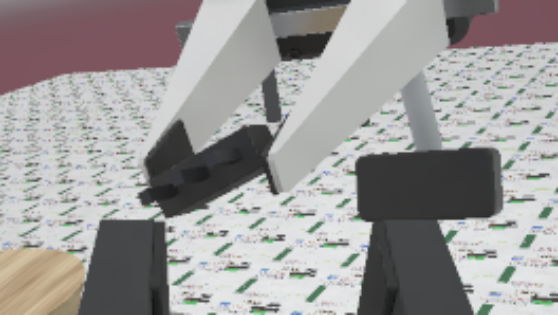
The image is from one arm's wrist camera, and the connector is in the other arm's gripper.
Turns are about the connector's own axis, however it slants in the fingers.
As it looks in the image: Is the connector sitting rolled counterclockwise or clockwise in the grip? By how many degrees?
counterclockwise, 24 deg
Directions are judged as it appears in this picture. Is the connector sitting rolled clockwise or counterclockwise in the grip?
counterclockwise
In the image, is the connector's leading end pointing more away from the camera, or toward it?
toward
